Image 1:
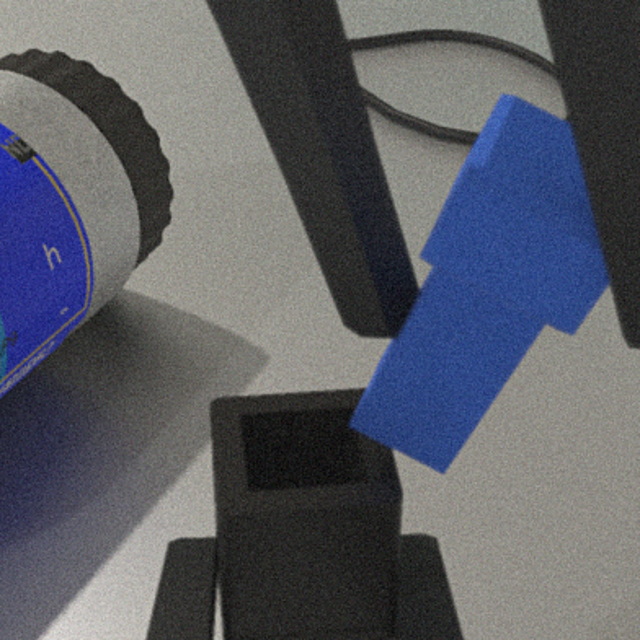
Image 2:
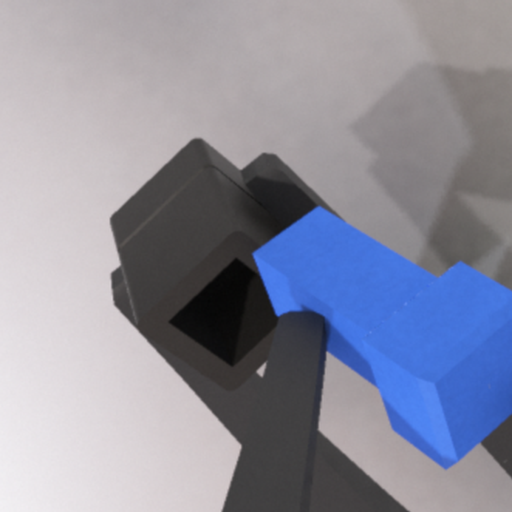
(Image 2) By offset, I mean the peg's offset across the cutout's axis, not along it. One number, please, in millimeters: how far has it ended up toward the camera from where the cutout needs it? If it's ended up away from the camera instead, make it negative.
+4.7 mm

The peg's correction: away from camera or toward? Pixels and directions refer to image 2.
Away from the camera.

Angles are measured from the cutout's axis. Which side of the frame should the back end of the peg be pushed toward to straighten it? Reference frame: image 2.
Left

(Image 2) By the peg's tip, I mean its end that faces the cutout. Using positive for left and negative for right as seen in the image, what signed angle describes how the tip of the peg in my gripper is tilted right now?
21°

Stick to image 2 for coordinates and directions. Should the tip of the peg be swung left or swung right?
It should be swung right.

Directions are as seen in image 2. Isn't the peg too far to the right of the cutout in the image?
Yes

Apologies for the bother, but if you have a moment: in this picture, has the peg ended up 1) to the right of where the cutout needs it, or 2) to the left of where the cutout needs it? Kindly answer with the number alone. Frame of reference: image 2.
1

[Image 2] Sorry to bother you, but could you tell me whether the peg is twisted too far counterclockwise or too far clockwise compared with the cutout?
Clockwise

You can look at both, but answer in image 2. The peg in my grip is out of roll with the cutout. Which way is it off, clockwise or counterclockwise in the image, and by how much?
Clockwise, by 25°.

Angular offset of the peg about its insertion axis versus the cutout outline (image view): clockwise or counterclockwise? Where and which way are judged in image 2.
clockwise

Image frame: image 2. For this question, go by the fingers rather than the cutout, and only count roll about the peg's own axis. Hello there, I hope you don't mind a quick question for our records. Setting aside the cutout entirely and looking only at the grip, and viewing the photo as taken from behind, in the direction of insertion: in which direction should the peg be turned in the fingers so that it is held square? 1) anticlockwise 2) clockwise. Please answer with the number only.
2

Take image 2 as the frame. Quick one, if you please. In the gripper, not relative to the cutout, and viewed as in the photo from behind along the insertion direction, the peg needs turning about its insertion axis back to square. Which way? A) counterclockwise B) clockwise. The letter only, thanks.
B

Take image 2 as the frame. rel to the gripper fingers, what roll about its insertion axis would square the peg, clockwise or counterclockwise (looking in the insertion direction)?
clockwise
